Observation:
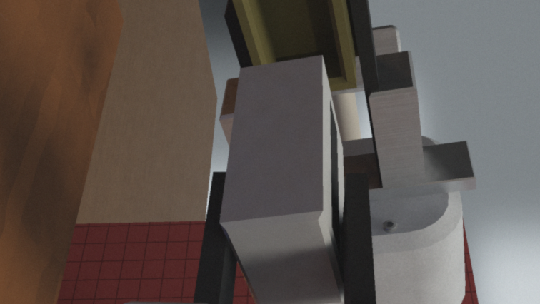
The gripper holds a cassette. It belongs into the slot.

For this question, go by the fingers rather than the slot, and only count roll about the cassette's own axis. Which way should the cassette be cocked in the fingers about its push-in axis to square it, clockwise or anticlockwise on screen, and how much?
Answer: clockwise, 12°
